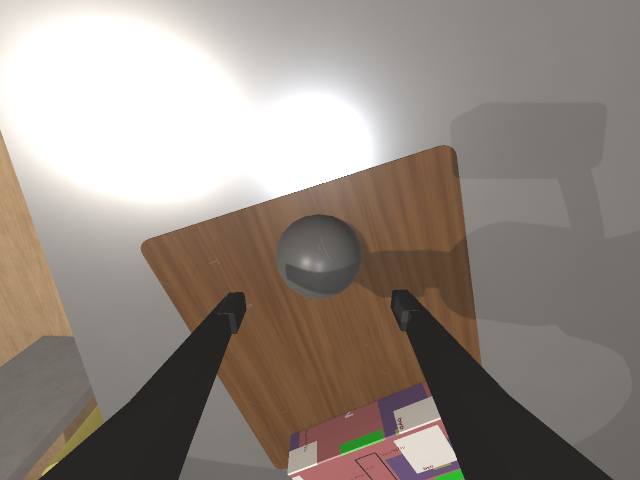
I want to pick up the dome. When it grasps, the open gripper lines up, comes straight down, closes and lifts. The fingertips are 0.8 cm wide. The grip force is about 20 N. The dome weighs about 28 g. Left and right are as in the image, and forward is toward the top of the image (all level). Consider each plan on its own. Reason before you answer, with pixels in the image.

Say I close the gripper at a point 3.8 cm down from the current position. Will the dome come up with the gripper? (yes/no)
Open fingertips: (261, 264) and (374, 262)
Their height above the table: 1.7 cm
Way in: clear.
The fingers overlap it by 1.1 cm from their tips.
They meet a corner or a slope.
That's too steep for friction to hold.
Answer: no

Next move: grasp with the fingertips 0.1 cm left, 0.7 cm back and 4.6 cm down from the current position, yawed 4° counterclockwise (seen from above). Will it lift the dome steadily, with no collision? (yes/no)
Open fingertips: (263, 272) and (369, 263)
Their height above the table: 0.9 cm
Way in: clear.
The fingers overlap it by 1.9 cm from their tips.
Width at the pads: 5.2 cm
Once gripped, the pads press on it about 20° from head-on.
Weight: about 28 g
Center of mass: (319, 262), 0.4 cm horizontally from the middle of where it's gripped
The pads can hold that.
Answer: yes

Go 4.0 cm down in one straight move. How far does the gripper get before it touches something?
Path of the gripper's tip: (318, 300) to (318, 261)
Height above the table: 5.5 cm to 1.5 cm
Nothing is in the way.
Answer: All the way
